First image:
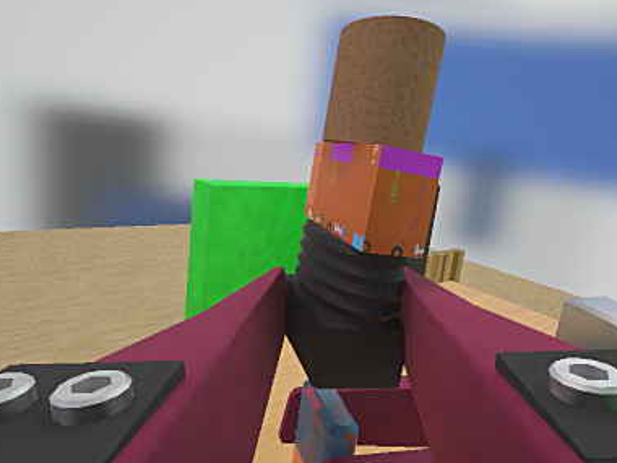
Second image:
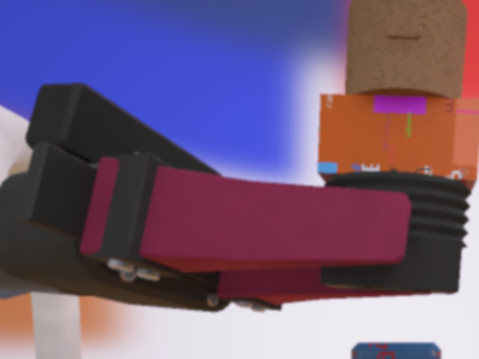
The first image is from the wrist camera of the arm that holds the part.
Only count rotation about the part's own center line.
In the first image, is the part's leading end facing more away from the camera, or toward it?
Away

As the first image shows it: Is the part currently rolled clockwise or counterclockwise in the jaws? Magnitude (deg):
Counterclockwise, 19 deg
